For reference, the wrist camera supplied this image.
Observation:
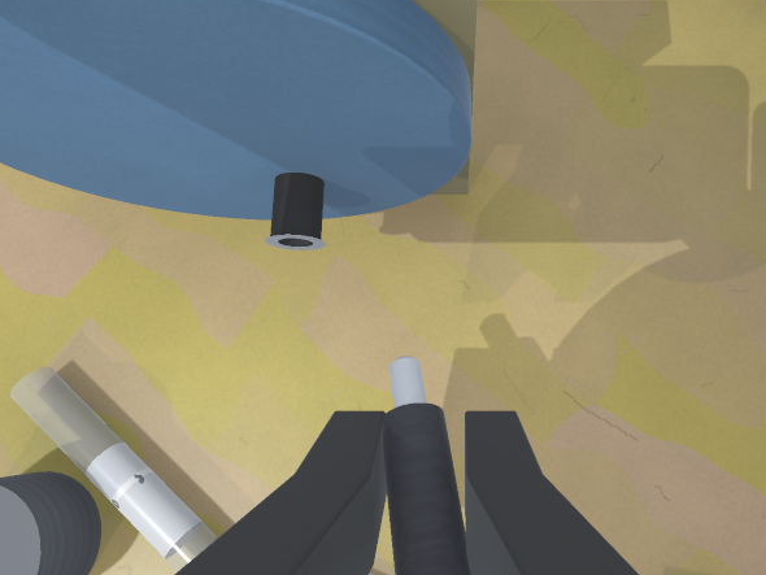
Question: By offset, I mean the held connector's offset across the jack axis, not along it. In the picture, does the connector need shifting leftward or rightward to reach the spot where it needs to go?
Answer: It needs shifting leftward.
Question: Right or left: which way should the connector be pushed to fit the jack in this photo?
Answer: It should be pushed to the left.
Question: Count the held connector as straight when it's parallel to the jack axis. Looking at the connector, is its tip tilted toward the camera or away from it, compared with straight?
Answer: away
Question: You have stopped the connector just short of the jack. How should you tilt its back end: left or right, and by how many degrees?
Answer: Left, 5.4°
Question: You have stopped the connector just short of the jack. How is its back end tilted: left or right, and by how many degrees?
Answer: Right, 5.4°
